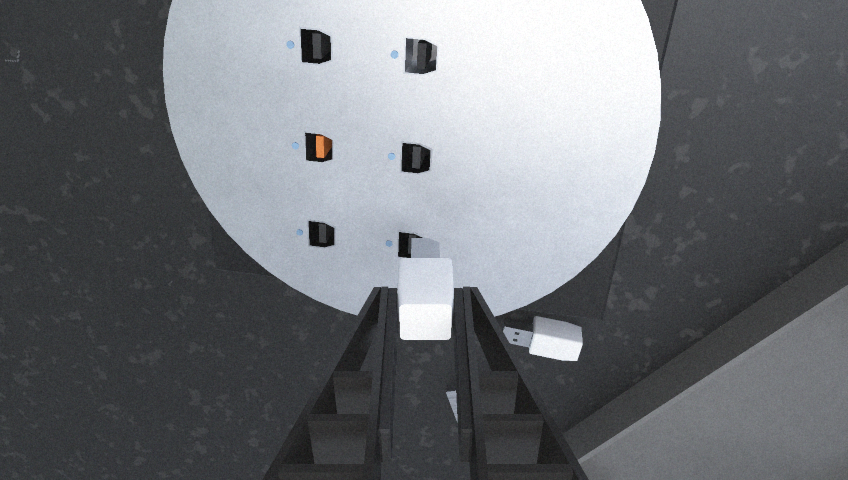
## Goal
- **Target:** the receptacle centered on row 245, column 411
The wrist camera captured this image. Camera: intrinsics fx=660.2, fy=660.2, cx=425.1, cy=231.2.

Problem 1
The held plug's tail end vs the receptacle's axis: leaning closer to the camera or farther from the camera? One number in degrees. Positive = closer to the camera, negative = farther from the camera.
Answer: 3
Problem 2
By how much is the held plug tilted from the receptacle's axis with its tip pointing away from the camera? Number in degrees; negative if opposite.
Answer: 3
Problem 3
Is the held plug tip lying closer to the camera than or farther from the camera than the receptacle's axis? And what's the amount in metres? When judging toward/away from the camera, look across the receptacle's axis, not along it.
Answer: Closer, 0.010 m
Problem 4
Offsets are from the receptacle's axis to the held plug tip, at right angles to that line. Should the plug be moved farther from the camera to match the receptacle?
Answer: Yes
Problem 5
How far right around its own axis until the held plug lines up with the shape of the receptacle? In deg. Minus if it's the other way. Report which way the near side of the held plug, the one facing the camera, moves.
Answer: 3
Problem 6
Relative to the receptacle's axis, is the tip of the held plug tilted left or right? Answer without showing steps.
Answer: Left
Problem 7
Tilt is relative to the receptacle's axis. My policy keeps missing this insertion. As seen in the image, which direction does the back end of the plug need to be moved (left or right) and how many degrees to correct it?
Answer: Left, 8 degrees
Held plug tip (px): (425, 250)
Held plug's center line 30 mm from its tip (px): (425, 318)
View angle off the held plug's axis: 31°
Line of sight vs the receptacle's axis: 32°
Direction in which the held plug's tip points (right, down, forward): [0.00, -0.48, 0.87]
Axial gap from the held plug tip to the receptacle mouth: 0.016 m
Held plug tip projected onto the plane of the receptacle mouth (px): (433, 222)
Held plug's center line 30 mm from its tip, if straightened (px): (405, 319)
